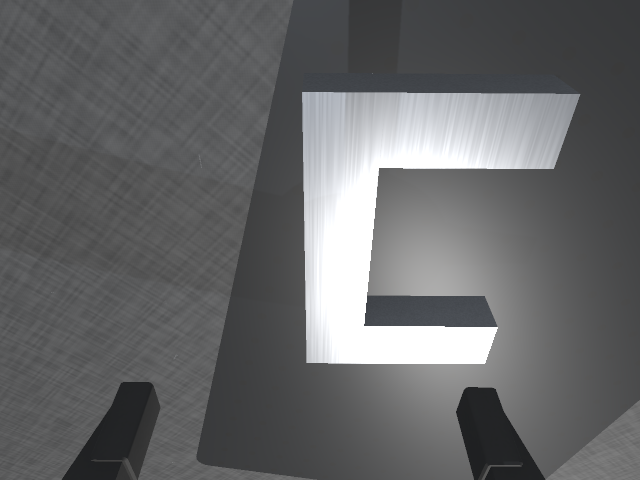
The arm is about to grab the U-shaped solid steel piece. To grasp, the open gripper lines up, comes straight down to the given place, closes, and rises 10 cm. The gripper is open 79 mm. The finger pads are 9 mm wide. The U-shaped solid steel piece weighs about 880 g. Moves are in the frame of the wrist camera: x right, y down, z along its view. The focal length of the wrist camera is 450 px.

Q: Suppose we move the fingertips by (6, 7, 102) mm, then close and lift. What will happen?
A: A finger hits the U-shaped solid steel piece on the way in.

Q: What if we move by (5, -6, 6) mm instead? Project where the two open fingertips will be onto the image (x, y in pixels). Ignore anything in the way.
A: (184, 365) and (472, 370)

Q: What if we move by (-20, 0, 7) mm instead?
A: (94, 386) and (379, 390)
